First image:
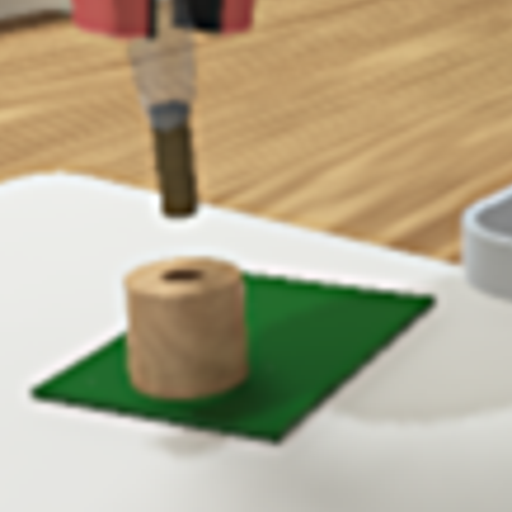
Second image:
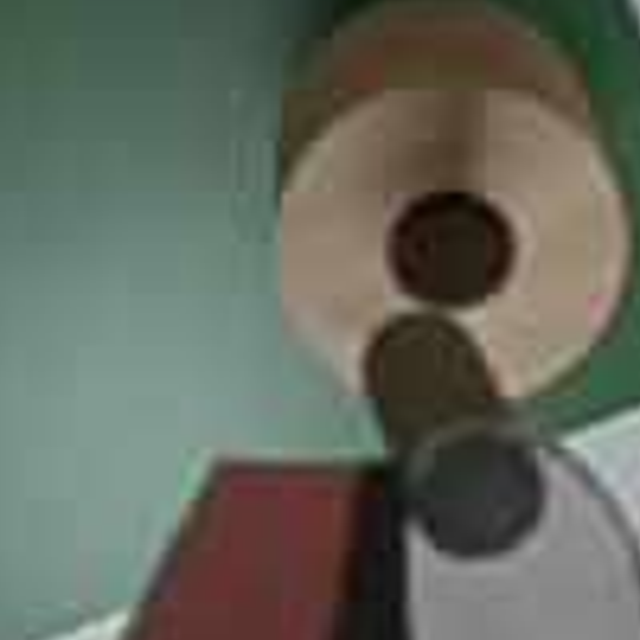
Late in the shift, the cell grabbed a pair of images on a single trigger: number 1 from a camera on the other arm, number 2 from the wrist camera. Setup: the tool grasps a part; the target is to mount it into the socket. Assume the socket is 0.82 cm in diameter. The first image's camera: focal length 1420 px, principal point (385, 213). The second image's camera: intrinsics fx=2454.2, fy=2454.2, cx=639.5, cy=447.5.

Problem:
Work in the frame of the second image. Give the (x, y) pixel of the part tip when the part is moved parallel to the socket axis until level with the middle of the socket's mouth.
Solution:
(412, 294)

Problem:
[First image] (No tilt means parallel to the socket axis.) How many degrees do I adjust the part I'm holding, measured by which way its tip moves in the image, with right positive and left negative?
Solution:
-2.2°

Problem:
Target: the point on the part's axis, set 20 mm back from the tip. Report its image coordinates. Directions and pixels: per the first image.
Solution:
(169, 113)

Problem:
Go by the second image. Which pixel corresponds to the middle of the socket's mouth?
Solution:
(451, 251)

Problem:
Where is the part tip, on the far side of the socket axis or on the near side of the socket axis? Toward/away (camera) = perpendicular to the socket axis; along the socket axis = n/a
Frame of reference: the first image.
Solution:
far side

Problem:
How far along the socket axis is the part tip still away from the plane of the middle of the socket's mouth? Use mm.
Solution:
11 mm

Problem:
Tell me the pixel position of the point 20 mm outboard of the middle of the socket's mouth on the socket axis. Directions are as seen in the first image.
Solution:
(175, 172)

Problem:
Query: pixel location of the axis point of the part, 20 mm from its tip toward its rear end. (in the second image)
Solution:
(475, 489)

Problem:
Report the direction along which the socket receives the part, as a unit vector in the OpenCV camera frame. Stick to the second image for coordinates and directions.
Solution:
[-0.12, -0.44, 0.89]

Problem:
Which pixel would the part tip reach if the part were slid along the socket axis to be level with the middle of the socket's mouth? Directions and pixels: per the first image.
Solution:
(184, 268)

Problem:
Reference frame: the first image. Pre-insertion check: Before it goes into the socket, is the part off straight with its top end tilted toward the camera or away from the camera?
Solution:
Its top end is tilted 7.2° toward the camera.

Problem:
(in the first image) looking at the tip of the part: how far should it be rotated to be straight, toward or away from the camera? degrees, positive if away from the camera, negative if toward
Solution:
-7.2°

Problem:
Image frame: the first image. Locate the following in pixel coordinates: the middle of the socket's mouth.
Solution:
(182, 274)

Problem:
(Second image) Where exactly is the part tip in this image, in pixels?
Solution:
(420, 365)

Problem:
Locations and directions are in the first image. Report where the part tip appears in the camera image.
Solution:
(180, 212)

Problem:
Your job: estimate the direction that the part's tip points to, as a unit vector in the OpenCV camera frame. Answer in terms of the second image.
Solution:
[-0.23, -0.36, 0.90]
